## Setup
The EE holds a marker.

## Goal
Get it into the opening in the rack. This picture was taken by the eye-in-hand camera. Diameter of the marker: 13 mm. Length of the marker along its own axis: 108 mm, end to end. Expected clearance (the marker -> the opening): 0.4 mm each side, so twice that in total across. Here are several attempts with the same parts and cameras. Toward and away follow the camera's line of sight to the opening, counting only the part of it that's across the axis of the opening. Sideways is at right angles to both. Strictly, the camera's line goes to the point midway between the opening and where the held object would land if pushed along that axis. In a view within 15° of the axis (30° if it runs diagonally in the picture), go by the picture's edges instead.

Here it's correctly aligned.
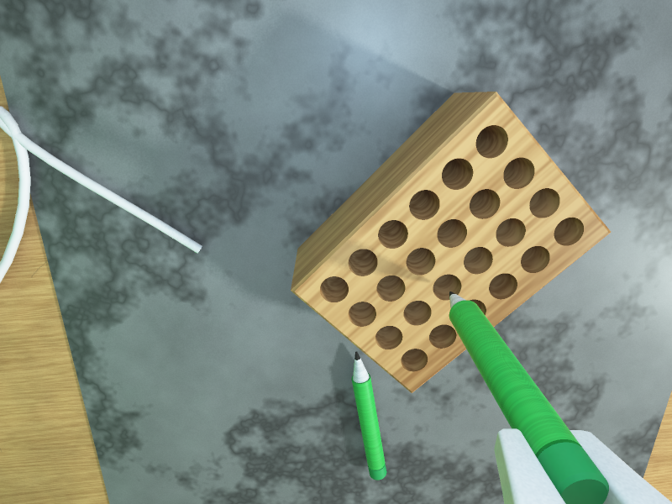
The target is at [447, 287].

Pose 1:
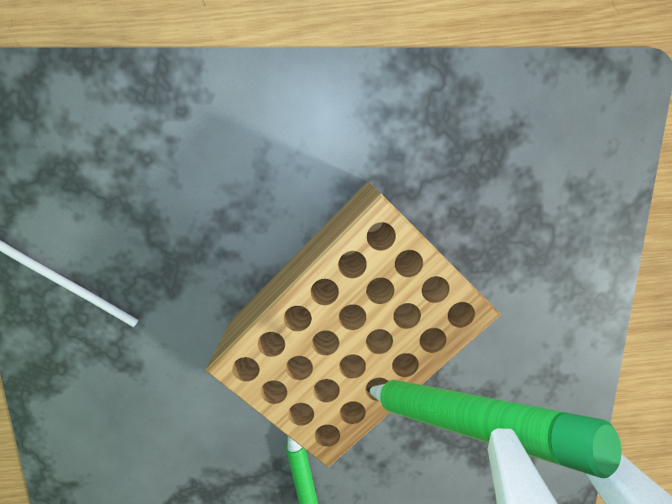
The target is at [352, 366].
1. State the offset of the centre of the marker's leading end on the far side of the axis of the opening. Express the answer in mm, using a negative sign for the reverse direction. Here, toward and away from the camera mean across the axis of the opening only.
-1.0
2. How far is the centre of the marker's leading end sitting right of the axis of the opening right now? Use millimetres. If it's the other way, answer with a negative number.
5.4
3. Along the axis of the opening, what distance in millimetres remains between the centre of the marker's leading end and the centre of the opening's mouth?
23.6 mm

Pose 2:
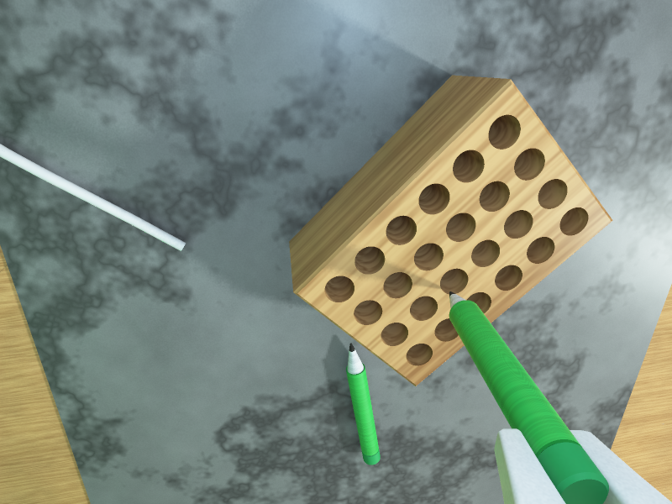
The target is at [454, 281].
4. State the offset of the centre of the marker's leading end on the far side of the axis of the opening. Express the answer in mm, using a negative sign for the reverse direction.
2.0
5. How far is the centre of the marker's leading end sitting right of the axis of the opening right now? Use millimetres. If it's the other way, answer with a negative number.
-4.5
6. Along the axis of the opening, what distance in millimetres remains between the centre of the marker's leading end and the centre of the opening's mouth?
2.5 mm

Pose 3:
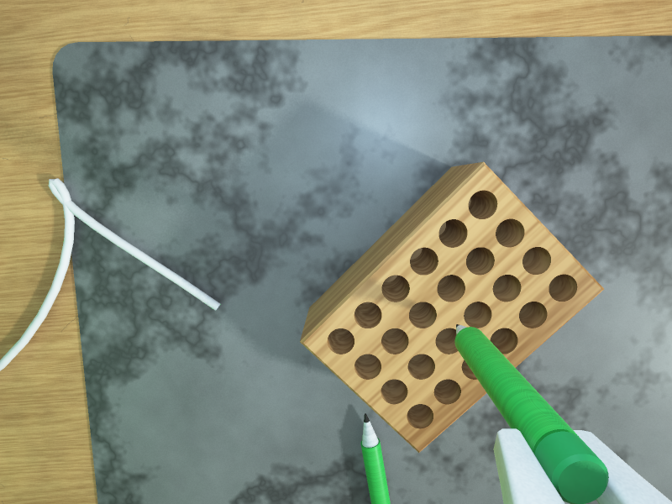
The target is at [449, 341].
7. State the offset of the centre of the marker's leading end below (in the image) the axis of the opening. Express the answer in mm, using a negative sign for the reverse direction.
-11.0
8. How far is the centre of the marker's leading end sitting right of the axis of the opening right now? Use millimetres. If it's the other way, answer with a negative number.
1.4
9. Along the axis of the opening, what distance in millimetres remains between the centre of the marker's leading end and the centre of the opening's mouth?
7.8 mm

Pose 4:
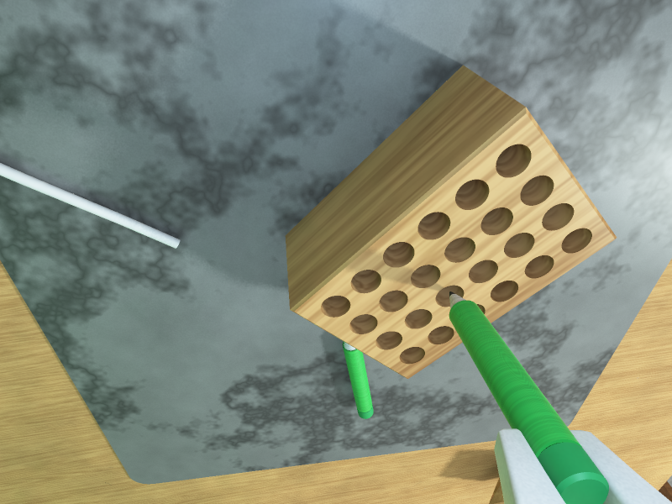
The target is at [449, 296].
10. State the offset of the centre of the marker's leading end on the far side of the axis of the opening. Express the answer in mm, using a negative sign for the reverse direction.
-2.4
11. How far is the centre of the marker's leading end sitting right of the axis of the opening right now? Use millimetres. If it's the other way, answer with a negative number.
1.1
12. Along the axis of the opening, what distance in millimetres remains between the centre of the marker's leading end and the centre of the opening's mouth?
0.3 mm

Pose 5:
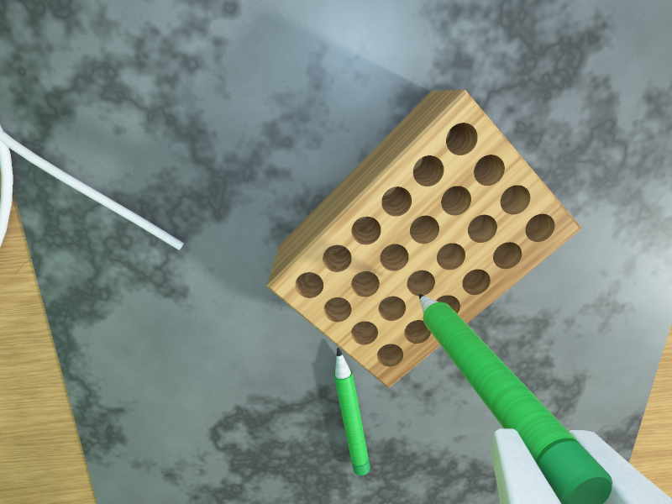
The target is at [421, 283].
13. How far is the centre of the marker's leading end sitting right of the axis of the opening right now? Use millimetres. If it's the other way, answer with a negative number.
-2.9
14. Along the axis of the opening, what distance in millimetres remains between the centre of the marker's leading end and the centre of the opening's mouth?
10.3 mm

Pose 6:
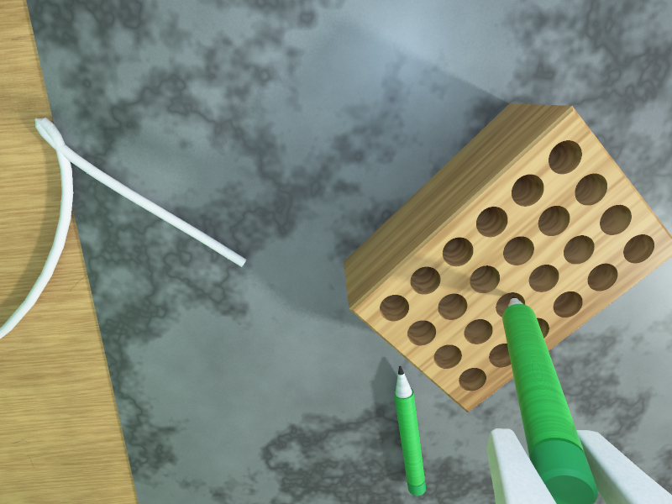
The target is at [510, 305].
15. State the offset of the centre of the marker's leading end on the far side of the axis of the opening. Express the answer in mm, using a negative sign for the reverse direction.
-3.0
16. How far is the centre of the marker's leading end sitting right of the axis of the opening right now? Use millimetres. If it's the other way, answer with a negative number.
3.5
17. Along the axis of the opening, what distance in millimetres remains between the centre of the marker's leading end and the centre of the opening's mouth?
0.3 mm

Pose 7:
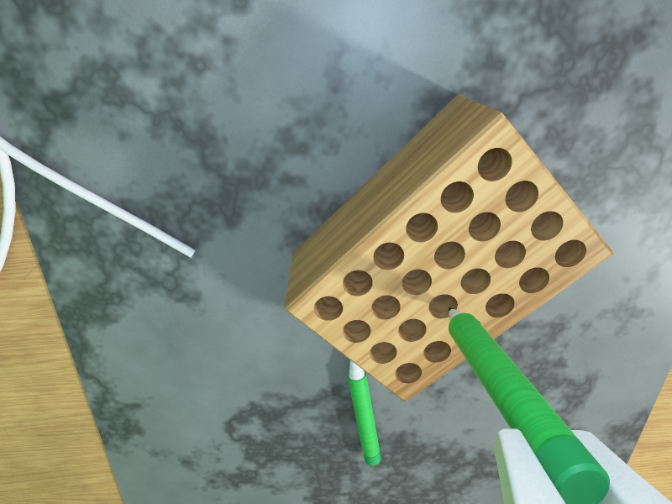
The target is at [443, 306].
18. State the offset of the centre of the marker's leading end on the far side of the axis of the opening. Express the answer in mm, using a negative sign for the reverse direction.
2.3
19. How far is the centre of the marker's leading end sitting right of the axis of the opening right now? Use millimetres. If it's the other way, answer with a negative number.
2.4
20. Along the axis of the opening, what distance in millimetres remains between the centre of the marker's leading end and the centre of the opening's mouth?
0.3 mm
